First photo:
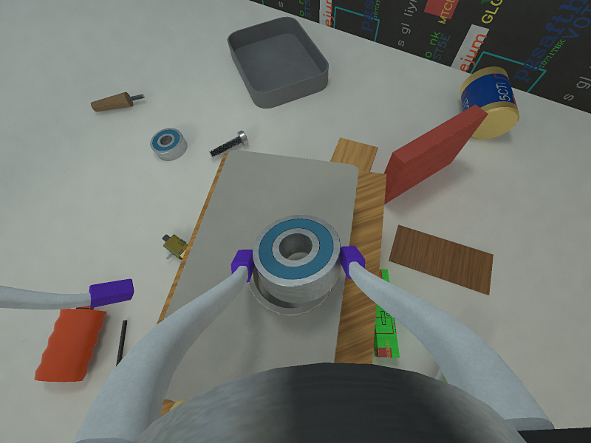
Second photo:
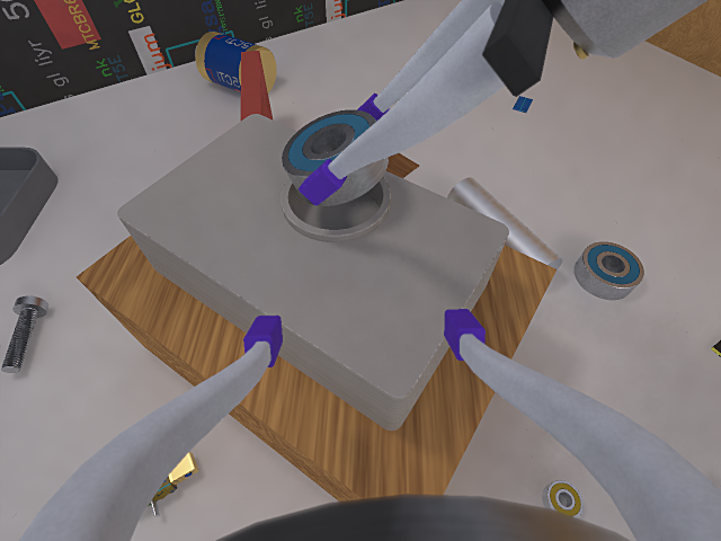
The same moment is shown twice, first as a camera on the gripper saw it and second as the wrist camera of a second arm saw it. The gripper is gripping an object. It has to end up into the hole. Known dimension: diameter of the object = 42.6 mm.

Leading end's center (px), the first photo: (299, 264)
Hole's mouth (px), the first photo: (291, 267)
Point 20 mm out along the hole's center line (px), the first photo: (287, 257)
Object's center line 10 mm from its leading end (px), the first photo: (297, 253)
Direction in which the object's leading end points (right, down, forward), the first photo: [0.14, 0.68, 0.72]
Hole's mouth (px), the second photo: (335, 193)
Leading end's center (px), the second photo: (341, 171)
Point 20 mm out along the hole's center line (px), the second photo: (333, 158)
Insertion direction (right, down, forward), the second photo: [0.00, 0.58, 0.81]
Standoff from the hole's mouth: 9.3 mm
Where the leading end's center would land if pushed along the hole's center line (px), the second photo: (342, 186)
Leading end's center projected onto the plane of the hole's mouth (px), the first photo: (300, 269)
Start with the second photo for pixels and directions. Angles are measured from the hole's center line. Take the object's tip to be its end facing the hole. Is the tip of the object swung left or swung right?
It's swung right.
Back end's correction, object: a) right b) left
a
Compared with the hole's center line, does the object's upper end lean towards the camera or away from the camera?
Away
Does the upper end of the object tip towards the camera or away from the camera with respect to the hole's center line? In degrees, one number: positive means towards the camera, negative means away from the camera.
-4
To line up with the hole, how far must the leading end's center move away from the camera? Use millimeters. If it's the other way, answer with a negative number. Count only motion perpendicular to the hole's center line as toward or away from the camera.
-4.3
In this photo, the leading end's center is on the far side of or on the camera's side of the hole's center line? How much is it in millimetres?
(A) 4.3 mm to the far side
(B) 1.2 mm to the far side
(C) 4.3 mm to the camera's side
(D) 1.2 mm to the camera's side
A
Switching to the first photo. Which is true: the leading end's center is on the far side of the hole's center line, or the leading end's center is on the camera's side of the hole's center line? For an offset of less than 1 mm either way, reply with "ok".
Camera's side
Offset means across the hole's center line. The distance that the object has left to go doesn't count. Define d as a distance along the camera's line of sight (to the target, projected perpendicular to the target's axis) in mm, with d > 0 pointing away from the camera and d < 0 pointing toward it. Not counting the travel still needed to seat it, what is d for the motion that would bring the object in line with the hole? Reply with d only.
2.1
